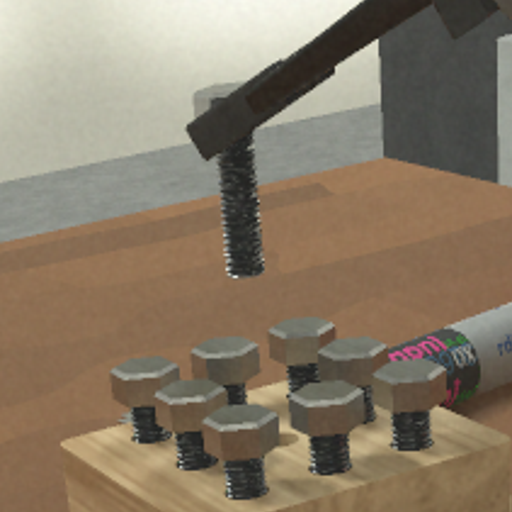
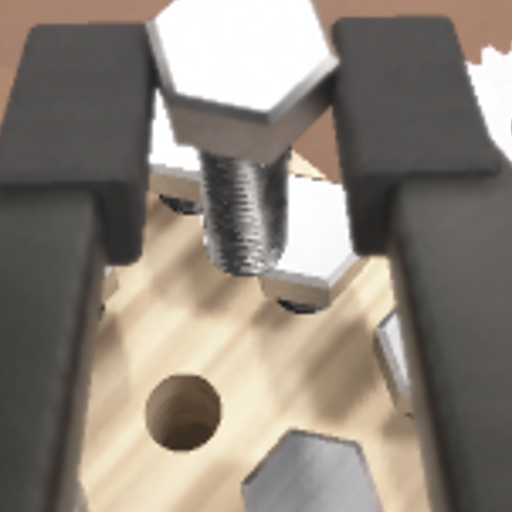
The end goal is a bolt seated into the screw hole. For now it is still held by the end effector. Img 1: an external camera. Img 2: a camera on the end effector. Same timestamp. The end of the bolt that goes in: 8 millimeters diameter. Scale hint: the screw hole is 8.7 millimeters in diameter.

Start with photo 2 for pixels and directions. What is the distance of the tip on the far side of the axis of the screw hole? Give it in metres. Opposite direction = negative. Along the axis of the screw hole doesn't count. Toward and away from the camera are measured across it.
0.006

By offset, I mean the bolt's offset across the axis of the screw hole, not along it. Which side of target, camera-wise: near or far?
Far.

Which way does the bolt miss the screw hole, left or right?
right

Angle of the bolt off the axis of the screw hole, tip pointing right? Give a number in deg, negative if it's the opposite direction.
-1
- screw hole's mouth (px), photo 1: x=278, y=439
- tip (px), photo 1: x=245, y=274
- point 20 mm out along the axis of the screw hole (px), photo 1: x=270, y=343
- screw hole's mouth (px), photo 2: x=183, y=412
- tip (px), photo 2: x=246, y=239
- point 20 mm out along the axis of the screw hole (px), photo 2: x=170, y=353
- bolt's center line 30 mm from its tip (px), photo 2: x=242, y=75
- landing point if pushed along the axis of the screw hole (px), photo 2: x=252, y=350
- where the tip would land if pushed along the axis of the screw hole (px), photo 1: x=258, y=426

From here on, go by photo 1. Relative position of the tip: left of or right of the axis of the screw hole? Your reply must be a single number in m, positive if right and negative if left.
-0.004

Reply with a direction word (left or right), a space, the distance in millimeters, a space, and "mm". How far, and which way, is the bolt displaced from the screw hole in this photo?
left 4 mm

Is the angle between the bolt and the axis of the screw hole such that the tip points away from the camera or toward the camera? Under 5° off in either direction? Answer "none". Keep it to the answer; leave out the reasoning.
none
